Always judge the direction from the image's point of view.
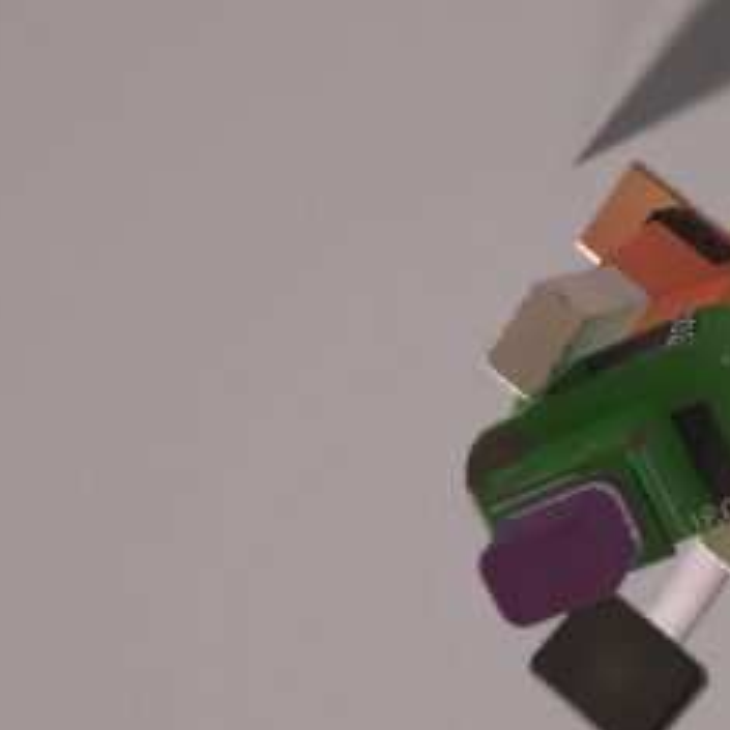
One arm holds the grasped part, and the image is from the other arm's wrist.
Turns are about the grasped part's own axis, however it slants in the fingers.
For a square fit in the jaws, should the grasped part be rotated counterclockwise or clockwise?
counterclockwise
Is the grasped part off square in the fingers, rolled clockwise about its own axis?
yes
